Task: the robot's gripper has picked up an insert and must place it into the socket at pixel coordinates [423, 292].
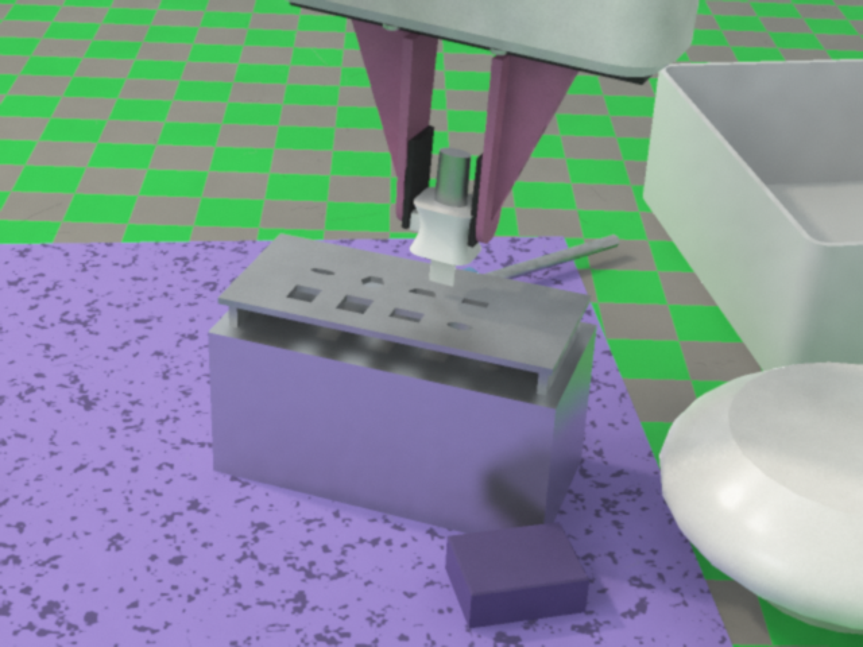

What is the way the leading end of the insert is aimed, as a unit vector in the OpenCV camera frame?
[-0.08, 0.87, 0.49]

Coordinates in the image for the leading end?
[442, 282]

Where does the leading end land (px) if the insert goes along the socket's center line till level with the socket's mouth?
[441, 295]

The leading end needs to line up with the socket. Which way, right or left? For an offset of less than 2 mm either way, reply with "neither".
Left

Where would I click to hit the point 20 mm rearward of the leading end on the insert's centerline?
[448, 227]

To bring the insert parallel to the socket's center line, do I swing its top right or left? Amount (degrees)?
2° left

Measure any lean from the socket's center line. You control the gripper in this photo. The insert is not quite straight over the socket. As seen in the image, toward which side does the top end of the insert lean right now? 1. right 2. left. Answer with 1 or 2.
1
